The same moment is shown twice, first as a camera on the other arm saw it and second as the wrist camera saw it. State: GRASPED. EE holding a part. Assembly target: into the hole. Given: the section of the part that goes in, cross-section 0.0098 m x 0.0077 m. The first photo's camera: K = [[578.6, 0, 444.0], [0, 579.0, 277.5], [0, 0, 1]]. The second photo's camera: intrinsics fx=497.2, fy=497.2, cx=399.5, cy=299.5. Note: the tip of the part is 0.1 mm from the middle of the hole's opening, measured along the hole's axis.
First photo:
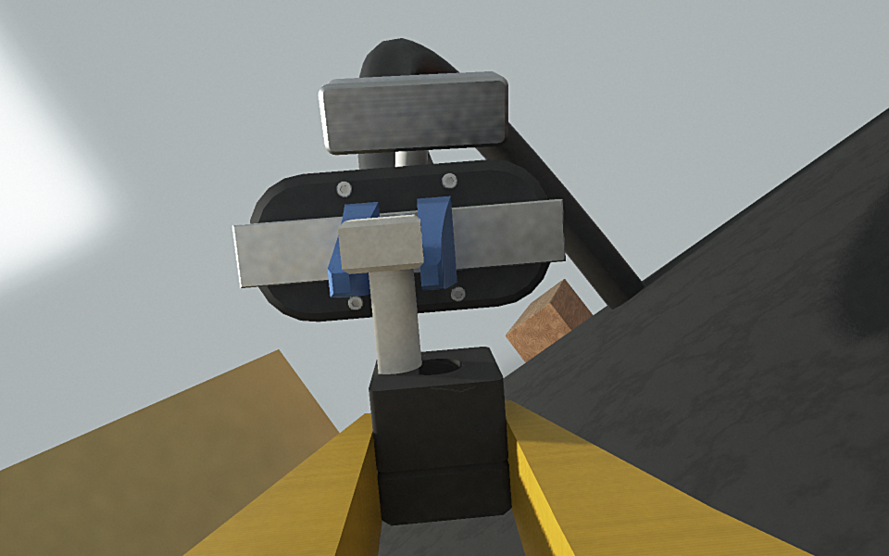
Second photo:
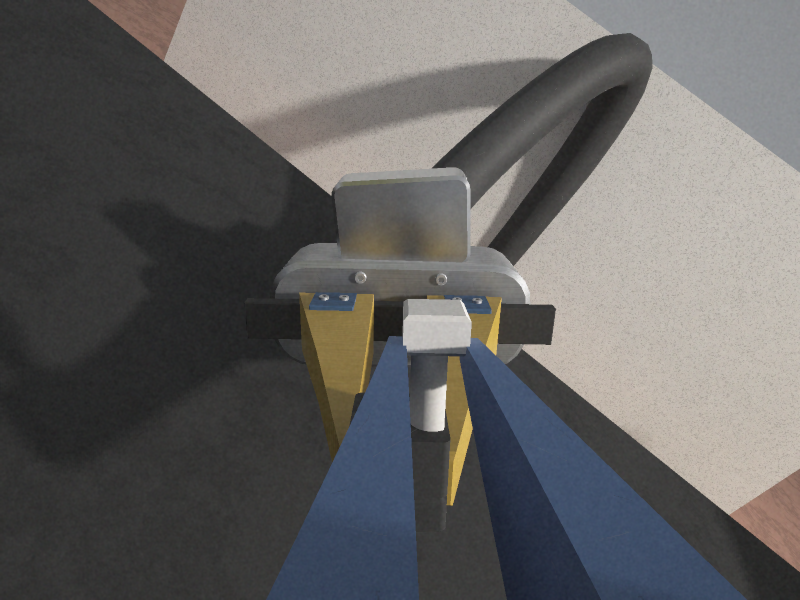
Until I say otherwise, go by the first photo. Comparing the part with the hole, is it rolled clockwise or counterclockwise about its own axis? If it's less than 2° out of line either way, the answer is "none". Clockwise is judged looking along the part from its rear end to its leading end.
none
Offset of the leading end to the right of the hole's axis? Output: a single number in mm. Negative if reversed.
-7.1
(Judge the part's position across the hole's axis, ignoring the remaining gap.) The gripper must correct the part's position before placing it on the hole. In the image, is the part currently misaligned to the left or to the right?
To the left
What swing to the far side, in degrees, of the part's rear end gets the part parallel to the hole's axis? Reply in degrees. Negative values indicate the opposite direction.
0
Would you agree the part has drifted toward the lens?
No
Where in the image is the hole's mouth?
(434, 366)
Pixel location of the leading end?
(395, 366)
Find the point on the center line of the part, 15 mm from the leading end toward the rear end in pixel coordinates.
(387, 285)
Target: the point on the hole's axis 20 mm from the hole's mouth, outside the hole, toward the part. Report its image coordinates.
(425, 255)
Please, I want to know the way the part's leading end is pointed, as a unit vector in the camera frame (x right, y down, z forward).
[0.08, 0.99, 0.13]
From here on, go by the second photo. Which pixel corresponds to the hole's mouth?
(399, 415)
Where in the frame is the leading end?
(430, 420)
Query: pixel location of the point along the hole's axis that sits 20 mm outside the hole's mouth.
(401, 334)
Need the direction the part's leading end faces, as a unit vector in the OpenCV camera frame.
[-0.02, 0.96, 0.28]
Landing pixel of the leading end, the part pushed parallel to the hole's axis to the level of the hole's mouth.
(430, 420)
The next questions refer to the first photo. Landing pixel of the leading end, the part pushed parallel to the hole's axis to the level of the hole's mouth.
(395, 366)
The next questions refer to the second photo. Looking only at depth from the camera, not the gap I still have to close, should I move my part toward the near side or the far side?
Toward the far side.
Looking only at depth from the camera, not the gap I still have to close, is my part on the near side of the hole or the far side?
It's on the near side.
